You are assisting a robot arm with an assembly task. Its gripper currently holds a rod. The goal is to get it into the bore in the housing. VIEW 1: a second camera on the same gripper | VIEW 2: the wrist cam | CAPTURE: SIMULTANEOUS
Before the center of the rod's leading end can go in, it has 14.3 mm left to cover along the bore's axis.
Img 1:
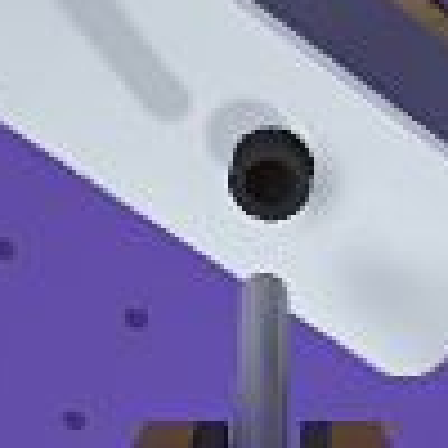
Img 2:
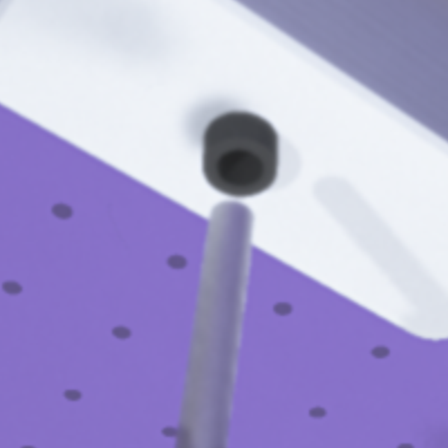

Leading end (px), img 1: [264, 292]
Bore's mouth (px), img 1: [270, 183]
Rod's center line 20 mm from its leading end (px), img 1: [262, 386]
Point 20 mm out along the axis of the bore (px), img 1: [256, 268]
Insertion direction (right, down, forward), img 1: [-0.01, -0.57, 0.82]
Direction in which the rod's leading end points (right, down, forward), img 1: [-0.07, -0.53, 0.85]
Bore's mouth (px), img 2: [239, 168]
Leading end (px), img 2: [232, 214]
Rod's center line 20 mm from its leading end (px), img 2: [212, 359]
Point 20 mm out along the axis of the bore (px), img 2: [233, 290]
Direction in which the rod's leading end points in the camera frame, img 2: [0.07, -0.84, 0.54]
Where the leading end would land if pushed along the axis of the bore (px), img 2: [237, 129]
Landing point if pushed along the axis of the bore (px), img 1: [273, 231]

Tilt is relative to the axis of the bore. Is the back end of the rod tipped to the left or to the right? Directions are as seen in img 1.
right

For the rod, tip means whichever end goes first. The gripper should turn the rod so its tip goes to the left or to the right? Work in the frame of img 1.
So the tip goes to the right.

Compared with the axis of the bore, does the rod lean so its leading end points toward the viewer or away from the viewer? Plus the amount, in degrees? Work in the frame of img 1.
4° away

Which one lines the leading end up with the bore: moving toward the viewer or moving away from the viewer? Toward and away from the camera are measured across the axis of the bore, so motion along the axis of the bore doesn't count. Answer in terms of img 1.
Toward

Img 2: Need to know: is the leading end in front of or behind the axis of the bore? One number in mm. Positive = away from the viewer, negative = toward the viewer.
-5.9
